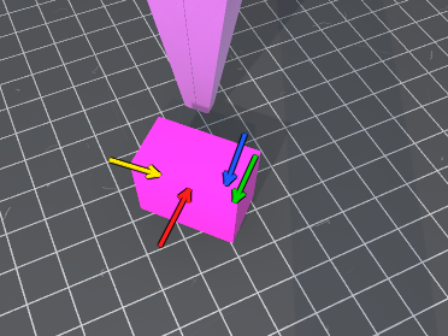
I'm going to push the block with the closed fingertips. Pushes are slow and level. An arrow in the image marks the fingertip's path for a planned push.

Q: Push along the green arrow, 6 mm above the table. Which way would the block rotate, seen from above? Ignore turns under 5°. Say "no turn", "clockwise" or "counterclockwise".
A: clockwise

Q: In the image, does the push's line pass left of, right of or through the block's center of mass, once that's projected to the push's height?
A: Right of it

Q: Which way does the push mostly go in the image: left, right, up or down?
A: down

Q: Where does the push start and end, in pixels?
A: From [255, 156] to [235, 200]
